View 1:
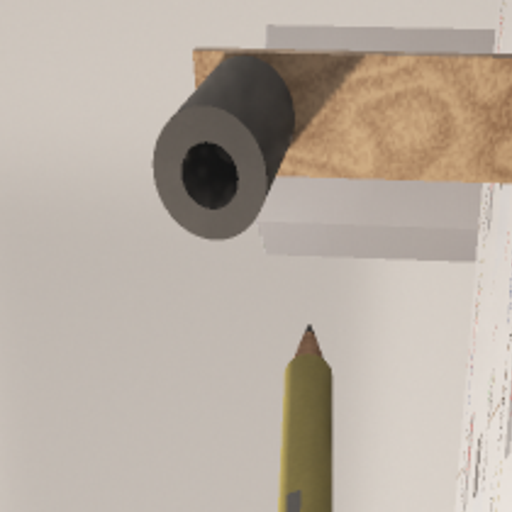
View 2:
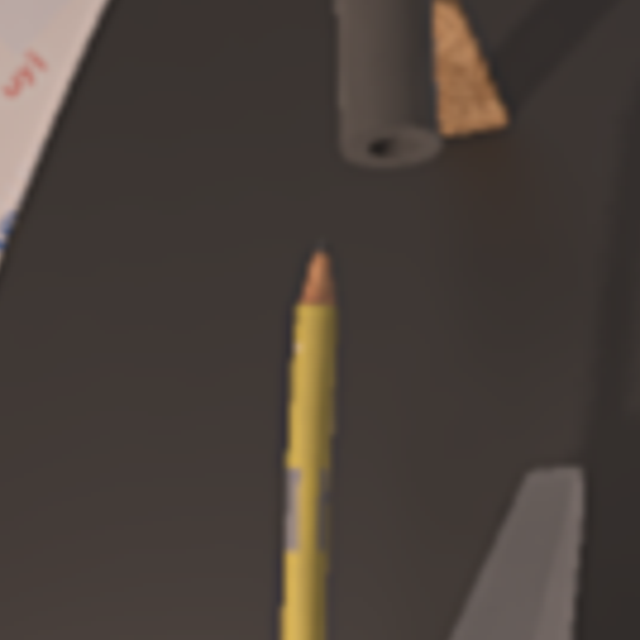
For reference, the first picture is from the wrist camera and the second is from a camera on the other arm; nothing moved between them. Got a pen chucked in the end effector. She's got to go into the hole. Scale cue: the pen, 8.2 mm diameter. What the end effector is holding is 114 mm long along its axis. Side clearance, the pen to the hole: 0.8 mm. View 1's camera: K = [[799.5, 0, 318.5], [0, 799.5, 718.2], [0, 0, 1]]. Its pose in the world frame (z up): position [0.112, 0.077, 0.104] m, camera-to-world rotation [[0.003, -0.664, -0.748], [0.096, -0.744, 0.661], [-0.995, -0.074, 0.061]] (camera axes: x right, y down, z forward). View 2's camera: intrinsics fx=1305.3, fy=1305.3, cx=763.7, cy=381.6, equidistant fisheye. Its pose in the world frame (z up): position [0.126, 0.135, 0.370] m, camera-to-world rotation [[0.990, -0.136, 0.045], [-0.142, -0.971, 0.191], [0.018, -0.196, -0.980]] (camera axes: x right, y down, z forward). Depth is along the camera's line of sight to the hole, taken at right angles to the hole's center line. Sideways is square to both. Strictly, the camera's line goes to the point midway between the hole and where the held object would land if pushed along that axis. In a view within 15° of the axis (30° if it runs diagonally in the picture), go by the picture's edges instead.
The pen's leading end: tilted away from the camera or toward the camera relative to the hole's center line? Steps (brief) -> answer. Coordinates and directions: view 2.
If it were straight, the pen would be seen about 71° from end-on
It's seen about 78° from end-on
Its tail end leans 78 - 71 = 7° away from the camera, so its leading end points toward the camera
Final answer: Toward

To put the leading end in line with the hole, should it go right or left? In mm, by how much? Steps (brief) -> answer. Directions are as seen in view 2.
Leading end at (323, 238), hole at (392, 147)
Gap along the axis ≈ 9.8 mm
Pushed straight in, it lands at (321, 194)
Its miss has a component of 72.7 px left
Scale that way ≈ 4.89 px/mm
Offset = 72.7 / 4.89 = 14.9 mm
Final answer: Right, 14.9 mm

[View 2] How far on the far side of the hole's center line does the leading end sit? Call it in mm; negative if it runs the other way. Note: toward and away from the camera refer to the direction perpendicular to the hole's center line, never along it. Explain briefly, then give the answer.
View 2: leading end at (323, 238), hole at (392, 147)
View 1: leading end at (309, 326), hole at (209, 176)
Let g be the gap along the axis, d the offset away from view 2's camera, and s the offset to the right in view 2
s ≈ -14.9 mm
In view 2 it looks 17.8 mm out along the axis: 0.92 g + 0.39 d + 0.01 s = 17.8
In view 1 it looks 26.9 mm across the axis (right is positive): 0.91 d - 0.42 s = 26.9
Solving: g = 9.9 mm, d = 22.7 mm
Final answer: +22.7

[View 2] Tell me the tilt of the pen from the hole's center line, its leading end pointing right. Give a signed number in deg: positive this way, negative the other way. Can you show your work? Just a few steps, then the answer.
Leading end at (323, 238)
50 mm back along its center line: (308, 481)
If it were straight, that would be at (339, 477)
The difference has a component of 32.3 px left
At about 4.89 px/mm, that's 32.3 / 4.89 = 6.6 mm
Its tail end leans asin(6.6 / 50) = 8° that way, so its leading end points right
Final answer: +8
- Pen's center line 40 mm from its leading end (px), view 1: (306, 476)
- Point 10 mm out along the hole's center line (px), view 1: (198, 194)
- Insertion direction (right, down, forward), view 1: [0.10, -0.74, 0.66]
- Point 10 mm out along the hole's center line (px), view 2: (394, 195)
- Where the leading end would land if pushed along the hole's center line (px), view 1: (314, 304)
